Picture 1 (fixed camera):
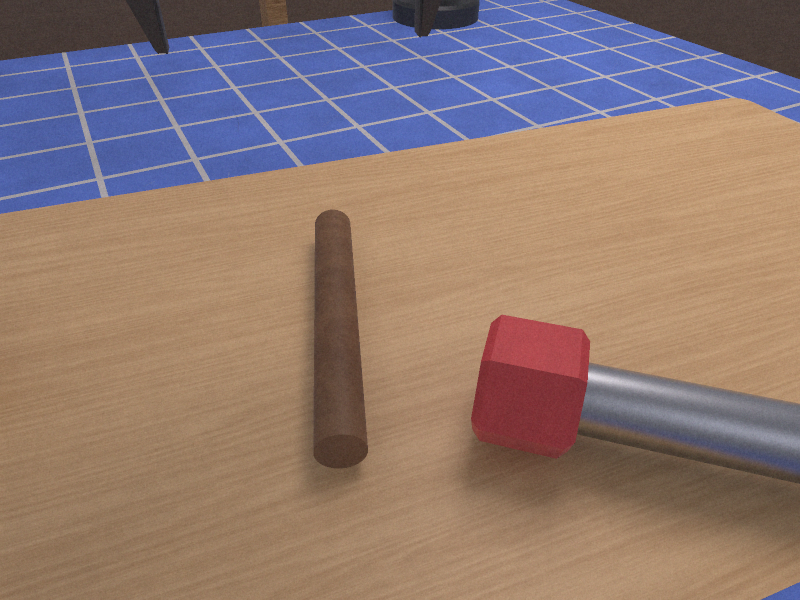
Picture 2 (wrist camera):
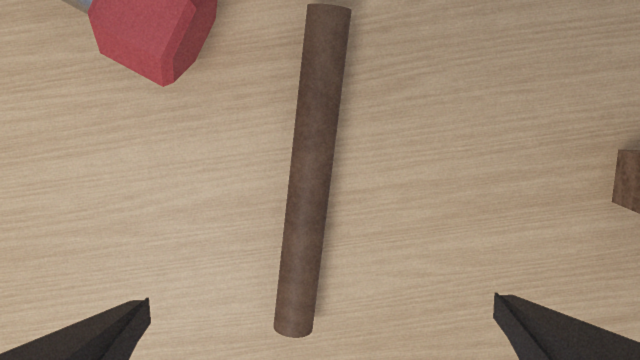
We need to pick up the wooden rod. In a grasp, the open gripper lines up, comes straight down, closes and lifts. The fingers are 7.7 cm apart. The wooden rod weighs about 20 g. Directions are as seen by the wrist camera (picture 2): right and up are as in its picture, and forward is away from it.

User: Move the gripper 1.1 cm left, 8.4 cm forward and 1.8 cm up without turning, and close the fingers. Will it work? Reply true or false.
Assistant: false

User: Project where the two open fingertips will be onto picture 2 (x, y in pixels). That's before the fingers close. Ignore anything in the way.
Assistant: (192, 208) and (390, 205)
